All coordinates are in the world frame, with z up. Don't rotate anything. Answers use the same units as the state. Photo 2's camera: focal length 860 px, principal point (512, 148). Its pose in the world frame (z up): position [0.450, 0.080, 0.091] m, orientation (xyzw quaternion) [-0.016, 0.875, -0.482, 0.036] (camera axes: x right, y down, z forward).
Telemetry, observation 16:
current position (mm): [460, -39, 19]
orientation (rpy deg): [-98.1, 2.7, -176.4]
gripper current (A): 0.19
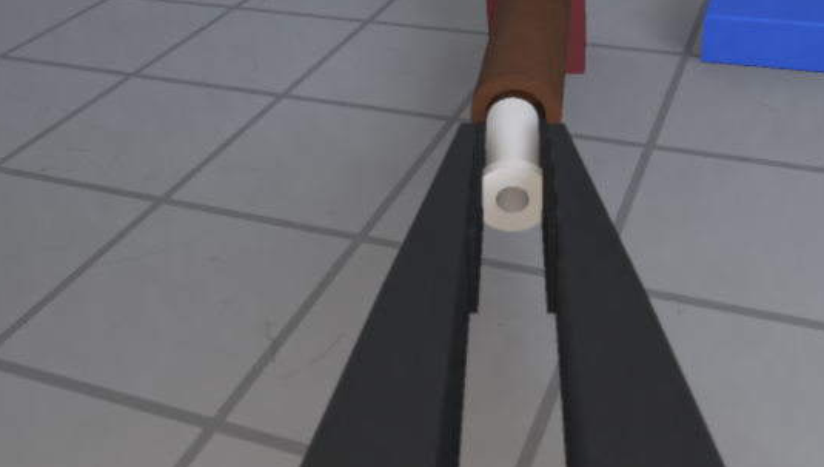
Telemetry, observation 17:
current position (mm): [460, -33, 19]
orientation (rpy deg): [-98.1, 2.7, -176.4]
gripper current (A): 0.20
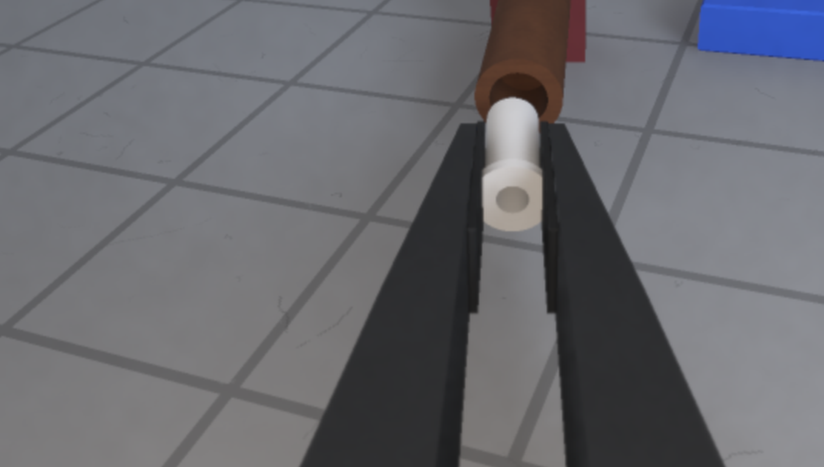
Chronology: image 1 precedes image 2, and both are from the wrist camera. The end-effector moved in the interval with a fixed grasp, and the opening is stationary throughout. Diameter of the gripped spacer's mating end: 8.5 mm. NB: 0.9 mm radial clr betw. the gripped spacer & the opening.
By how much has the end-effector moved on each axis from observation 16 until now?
[0, 6, 0]
